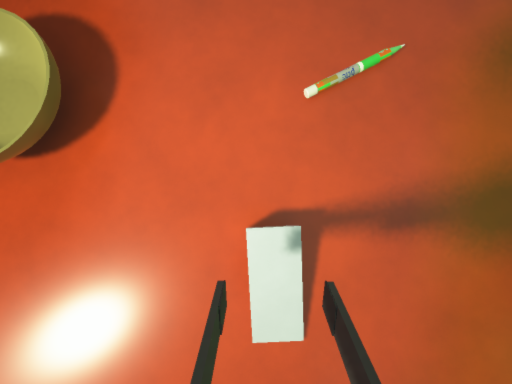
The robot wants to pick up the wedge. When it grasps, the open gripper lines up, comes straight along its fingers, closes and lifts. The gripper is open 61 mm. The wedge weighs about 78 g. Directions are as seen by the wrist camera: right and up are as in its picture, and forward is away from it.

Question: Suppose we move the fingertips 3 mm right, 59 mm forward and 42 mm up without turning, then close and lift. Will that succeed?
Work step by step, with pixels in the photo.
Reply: Open fingertips: (238, 215) and (306, 215)
Their height above the table: 25 mm
Way in: clear.
The fingers overlap it by 10 mm from their tips.
Width at the pads: 47 mm
Once gripped, the pads press on it head-on.
Weight: about 78 g
Center of mass: (274, 268)
The pads can hold that.
Answer: Yes.

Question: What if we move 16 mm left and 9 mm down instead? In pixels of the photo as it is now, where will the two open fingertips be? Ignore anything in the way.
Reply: (200, 307) and (297, 308)

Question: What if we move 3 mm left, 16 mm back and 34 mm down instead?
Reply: (217, 368) and (327, 369)

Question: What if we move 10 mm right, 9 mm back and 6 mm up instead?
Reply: (240, 289) and (344, 289)

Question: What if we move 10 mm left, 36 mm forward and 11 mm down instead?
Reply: (219, 286) and (296, 286)
